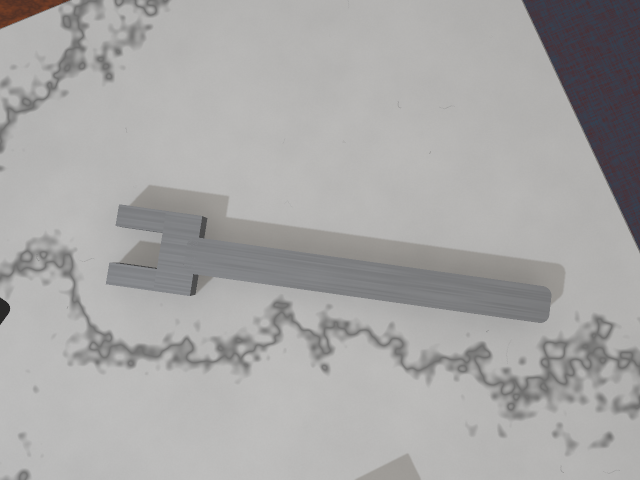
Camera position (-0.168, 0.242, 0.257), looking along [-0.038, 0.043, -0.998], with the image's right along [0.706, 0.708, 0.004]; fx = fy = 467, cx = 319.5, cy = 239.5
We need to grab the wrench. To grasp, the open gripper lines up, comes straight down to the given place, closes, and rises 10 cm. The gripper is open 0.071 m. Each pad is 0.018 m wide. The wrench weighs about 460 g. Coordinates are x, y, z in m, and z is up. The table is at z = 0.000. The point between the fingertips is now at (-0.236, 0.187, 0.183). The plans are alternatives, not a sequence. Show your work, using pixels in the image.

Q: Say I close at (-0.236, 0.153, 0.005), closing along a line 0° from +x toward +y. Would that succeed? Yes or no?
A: Open fingertips: (65, 245) and (157, 339)
Their height above the table: 0.005 m
Way in: clear.
The fingers overlap it by 0.006 m from their tips.
They meet a corner or a slope.
That's too steep for friction to hold.
Answer: No

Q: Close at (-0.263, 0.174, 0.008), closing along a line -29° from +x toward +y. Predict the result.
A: Open fingertips: (85, 166) and (119, 293)
Their height above the table: 0.008 m
Way in: clear.
The fingers overlap it by 0.003 m from their tips.
They meet a corner or a slope.
That's too steep for friction to hold.
Answer: It slips out as the fingers close.

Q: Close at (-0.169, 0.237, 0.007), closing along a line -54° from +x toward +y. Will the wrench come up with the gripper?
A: Open fingertips: (298, 337) and (320, 205)
Their height above the table: 0.007 m
Way in: clear.
The fingers overlap it by 0.004 m from their tips.
Width at the pads: 0.019 m
Once gripped, the pads press on it head-on.
Weight: about 460 g
Center of mass: (310, 271), 0.001 m horizontally from the middle of where it's gripped
The pads can hold that.
Answer: Yes

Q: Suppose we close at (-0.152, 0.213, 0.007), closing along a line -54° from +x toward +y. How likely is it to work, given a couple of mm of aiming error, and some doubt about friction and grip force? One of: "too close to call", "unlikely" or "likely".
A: Open fingertips: (288, 392) and (310, 259)
Their height above the table: 0.007 m
Way in: a finger hits the wrench at (296, 256).
Answer: unlikely

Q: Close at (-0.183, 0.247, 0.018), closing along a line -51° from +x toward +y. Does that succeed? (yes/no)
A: Open fingertips: (295, 306) and (311, 169)
Their height above the table: 0.018 m
Way in: clear.
Between the pads: nothing. They close 0.006 m short of it.
Answer: no
